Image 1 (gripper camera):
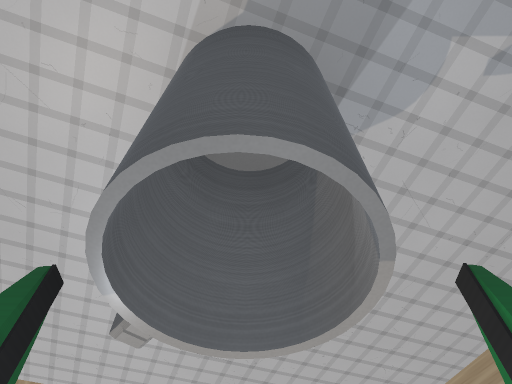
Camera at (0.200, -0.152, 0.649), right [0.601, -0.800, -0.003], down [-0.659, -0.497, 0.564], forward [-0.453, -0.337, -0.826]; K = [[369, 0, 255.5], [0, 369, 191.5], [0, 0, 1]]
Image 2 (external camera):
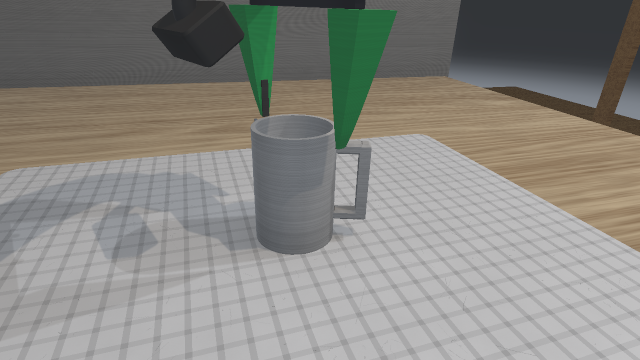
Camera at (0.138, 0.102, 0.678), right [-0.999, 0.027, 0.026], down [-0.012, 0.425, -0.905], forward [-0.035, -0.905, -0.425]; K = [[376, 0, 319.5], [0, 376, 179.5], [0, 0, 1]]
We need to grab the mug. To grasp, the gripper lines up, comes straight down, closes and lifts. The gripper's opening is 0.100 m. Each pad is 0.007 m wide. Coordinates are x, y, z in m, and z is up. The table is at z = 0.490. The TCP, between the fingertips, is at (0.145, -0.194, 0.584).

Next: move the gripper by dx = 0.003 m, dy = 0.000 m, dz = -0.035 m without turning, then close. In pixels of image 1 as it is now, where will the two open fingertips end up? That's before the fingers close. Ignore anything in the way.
(109, 187) and (417, 186)

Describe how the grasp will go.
It's held firmly, and lifts cleanly.

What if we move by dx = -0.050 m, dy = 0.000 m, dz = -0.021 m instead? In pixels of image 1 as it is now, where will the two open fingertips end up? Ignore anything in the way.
(35, 307) and (314, 307)

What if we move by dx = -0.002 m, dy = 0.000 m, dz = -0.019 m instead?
(86, 229) and (424, 228)

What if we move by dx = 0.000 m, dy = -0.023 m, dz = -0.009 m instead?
(151, 284) and (494, 284)
